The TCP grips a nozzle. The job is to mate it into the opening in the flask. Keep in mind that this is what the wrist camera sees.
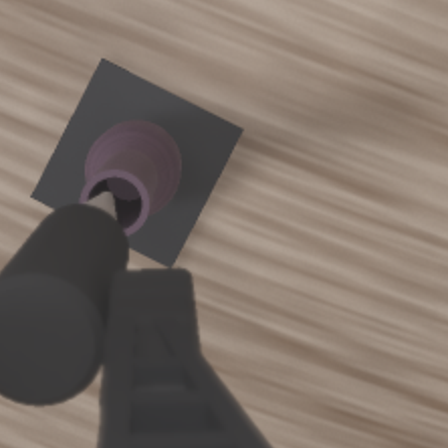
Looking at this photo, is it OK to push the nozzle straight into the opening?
No. Move the nozzle 1 mm left and 5 mm down in the image. Then guide it straight in.

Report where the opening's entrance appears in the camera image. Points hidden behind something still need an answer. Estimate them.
(114, 204)

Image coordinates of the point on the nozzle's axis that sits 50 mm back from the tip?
(83, 244)

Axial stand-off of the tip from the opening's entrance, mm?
Can't tell exactly from nearly end-on: about 11 to 35 mm. A side view would settle it.

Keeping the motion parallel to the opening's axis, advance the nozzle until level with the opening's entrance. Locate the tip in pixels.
(117, 180)
